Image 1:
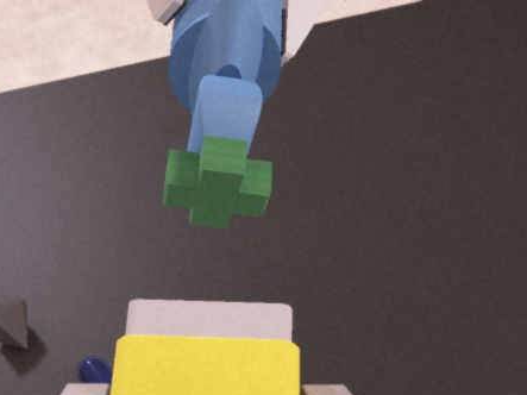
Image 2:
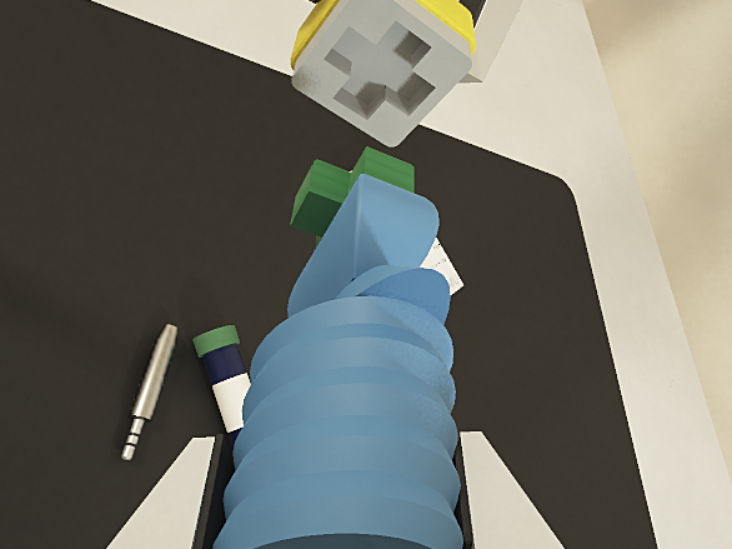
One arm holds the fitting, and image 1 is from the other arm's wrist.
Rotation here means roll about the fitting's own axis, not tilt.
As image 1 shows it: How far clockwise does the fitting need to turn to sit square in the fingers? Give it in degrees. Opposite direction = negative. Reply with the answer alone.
26

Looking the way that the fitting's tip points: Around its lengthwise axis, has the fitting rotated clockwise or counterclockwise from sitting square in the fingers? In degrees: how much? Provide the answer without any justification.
26° clockwise

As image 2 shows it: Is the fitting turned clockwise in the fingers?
yes

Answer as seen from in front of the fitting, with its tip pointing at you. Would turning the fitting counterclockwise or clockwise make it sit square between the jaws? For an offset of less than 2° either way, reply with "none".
clockwise
